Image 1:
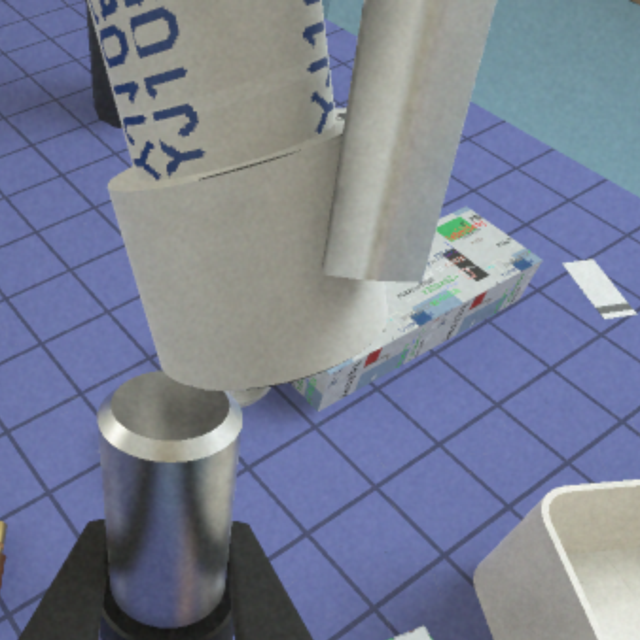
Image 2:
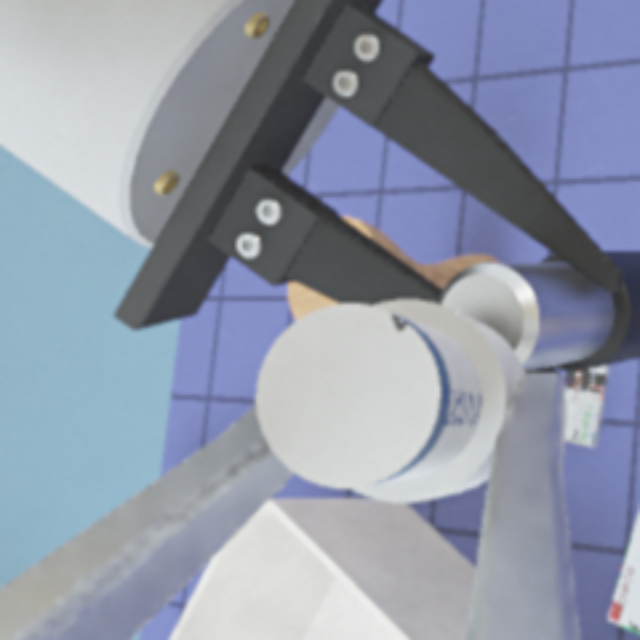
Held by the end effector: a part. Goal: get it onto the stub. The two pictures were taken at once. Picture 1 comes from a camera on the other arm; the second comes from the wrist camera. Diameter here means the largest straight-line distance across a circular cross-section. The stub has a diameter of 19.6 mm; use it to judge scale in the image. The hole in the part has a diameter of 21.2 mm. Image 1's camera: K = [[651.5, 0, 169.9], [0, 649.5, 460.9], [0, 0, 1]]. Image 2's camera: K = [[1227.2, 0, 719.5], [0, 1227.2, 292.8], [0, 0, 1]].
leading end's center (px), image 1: (269, 335)
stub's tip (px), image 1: (170, 403)
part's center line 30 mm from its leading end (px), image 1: (219, 79)
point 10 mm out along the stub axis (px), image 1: (171, 337)
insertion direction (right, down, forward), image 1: [-0.01, 0.75, 0.66]
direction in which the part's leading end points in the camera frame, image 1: [0.26, 0.81, 0.52]
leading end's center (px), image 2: (440, 403)
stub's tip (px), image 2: (481, 321)
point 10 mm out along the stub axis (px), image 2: (453, 324)
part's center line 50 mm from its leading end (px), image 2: (349, 395)
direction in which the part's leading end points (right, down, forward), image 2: [0.00, 0.11, 0.99]
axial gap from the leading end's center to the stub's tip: 8 mm
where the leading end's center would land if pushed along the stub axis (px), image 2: (463, 398)
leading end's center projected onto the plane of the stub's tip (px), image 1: (263, 384)
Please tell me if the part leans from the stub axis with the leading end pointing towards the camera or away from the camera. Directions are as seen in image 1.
towards
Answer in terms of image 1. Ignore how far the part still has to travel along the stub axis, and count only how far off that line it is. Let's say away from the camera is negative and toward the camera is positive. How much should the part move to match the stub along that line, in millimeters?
+6 mm
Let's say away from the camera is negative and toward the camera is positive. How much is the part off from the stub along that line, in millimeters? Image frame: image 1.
-6 mm
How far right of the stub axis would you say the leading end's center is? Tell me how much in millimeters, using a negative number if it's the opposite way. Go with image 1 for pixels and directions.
12
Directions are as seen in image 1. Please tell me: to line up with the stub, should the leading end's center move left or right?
left
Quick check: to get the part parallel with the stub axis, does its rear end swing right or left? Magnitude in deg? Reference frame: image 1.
right, 16.5°
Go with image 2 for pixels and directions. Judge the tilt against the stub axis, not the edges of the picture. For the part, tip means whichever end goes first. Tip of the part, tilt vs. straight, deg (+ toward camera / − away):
-17.2°
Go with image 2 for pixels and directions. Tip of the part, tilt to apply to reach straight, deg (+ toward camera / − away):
17.2°
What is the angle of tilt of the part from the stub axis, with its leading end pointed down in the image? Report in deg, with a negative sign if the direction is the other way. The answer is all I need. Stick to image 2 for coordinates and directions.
5.1
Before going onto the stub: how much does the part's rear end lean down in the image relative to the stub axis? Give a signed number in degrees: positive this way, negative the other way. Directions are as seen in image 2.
-5.1
